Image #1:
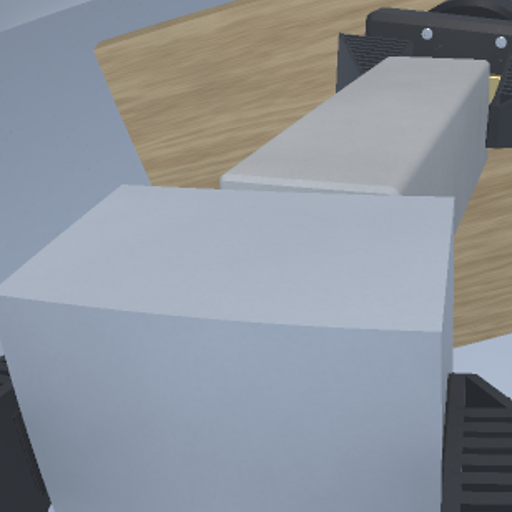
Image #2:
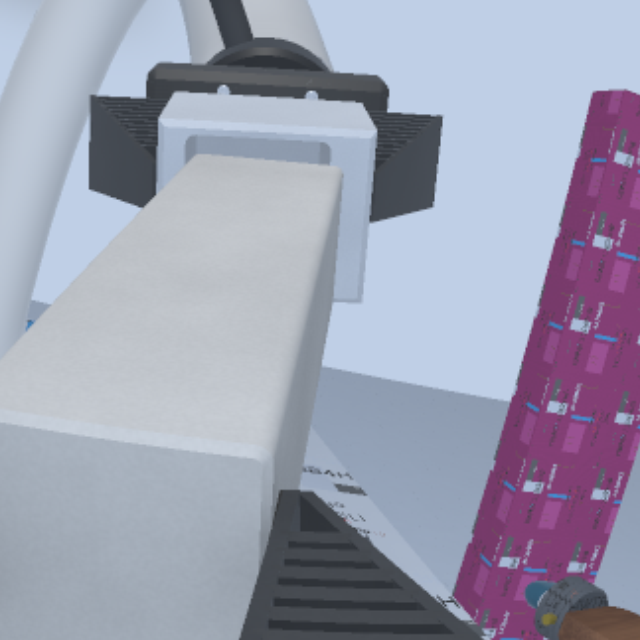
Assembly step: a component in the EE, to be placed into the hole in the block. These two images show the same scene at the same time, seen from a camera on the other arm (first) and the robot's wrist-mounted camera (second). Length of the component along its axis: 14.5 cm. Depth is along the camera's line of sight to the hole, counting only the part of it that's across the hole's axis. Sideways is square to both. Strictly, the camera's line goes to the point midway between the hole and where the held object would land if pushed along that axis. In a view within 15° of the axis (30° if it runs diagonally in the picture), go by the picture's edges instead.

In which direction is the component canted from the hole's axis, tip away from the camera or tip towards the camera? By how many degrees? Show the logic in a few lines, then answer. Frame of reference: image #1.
Tip at (309, 270)
50 mm back along its center line: (371, 192)
If it were straight, that would be at (346, 191)
The difference has a component of 10.8 px towards the camera
At about 3.35 px/mm, that's 10.8 / 3.35 = 3.2 mm
Its tail end leans asin(3.2 / 50) = 4° that way, so its tip points away from the camera
Answer: away, 4°
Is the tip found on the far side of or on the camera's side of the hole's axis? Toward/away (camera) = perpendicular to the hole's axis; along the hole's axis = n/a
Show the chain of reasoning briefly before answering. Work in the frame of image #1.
Image #1: tip at (309, 270), hole at (302, 308)
Image #2: tip at (263, 231), hole at (254, 208)
Let g be the gap along the axis, d the offset away from image #1's camera, and s the offset to the right in image #1
s ≈ -2.1 mm
In image #1 it looks 8.1 mm out along the axis: 0.53 g - 0.85 d - 0.01 s = 8.1
In image #2 it looks 6.2 mm out along the axis: 0.29 g + 0.87 d + 0.41 s = 6.2
Solving: g = 18.4 mm, d = 2.0 mm
Answer: far side
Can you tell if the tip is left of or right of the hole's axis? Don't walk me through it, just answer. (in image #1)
left
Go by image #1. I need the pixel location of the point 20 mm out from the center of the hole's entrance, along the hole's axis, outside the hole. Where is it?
(322, 264)
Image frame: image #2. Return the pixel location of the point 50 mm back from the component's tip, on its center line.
(231, 298)
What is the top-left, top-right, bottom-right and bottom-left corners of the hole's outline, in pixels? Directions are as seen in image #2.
(185, 134), (331, 142), (321, 279), (181, 272)
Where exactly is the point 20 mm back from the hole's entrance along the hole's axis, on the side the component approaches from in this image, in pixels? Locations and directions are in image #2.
(253, 230)
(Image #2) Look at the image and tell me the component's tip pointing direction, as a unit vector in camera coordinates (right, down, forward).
[0.01, -0.25, 0.97]
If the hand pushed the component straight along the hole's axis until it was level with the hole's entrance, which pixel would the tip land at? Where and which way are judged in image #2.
(263, 212)
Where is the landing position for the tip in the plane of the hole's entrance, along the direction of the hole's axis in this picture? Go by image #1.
(289, 311)
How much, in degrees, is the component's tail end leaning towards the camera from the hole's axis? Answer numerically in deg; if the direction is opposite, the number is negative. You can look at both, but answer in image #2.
1
